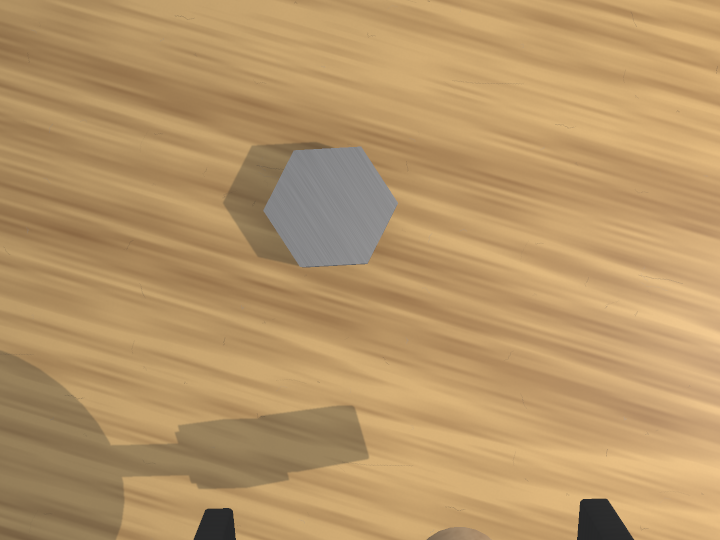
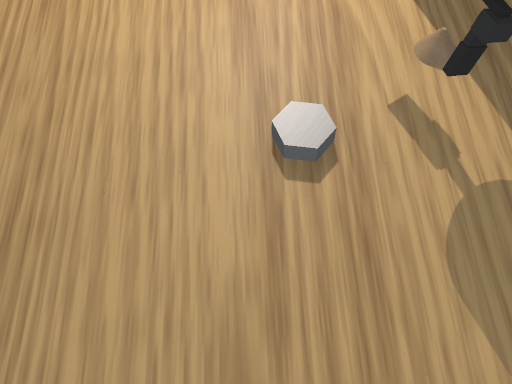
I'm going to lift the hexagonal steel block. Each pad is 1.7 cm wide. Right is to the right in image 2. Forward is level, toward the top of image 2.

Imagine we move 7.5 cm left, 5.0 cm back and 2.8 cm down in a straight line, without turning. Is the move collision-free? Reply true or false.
true
